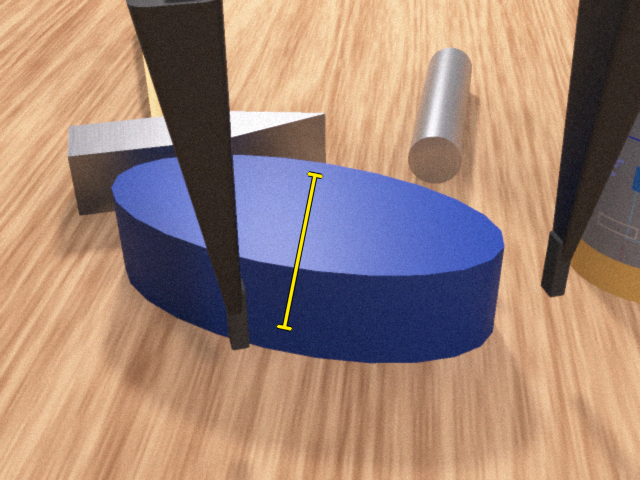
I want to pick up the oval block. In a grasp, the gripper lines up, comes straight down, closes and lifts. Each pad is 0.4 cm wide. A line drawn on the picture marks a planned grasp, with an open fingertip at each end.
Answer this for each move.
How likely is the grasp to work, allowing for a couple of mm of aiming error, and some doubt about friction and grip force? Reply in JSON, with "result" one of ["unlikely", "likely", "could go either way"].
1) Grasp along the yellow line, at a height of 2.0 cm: {"result": "likely"}
